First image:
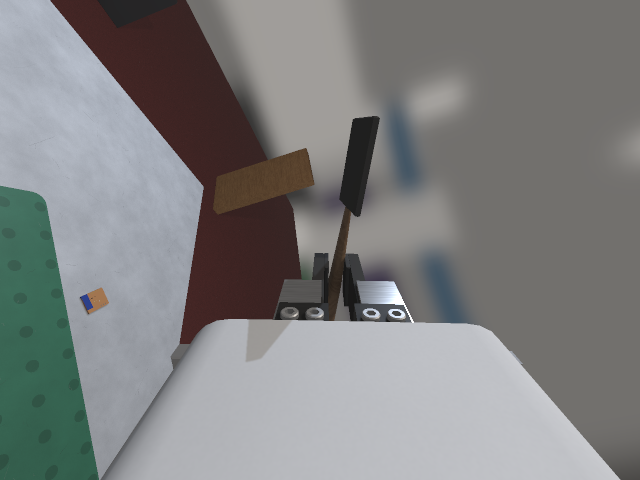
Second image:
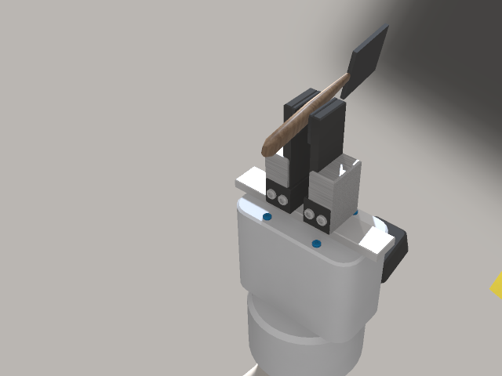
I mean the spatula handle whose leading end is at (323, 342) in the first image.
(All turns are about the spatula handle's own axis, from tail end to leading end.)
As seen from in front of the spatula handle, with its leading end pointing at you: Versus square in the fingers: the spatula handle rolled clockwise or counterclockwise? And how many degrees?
Clockwise, 10 deg
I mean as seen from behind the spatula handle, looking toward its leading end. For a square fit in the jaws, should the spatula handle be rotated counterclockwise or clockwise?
Clockwise
